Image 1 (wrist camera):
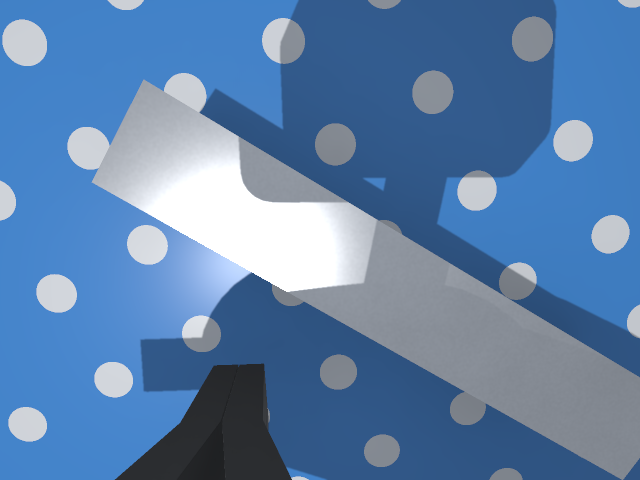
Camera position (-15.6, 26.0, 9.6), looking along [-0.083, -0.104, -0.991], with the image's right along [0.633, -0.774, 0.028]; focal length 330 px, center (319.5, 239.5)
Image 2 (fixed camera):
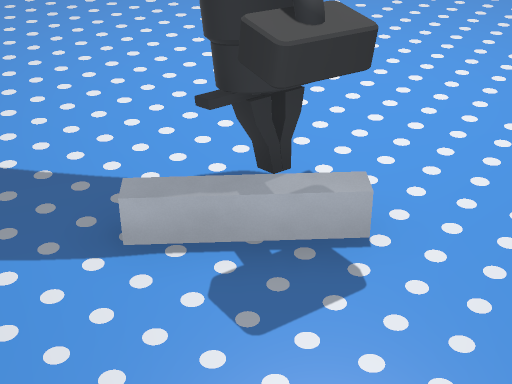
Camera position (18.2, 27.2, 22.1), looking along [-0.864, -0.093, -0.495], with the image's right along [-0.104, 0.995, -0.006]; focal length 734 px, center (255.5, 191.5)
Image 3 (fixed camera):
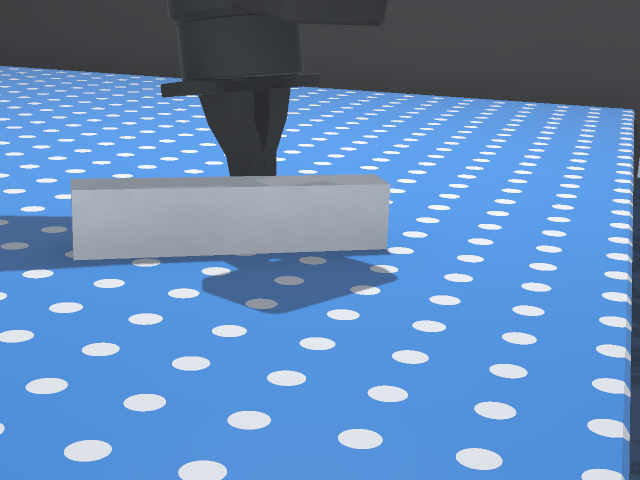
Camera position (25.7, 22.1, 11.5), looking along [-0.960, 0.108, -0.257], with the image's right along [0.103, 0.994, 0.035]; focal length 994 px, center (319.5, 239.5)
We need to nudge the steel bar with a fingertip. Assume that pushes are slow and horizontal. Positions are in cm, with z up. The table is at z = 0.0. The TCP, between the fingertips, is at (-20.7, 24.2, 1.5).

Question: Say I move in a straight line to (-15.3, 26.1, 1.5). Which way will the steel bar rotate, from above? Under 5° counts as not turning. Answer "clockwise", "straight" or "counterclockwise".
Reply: clockwise
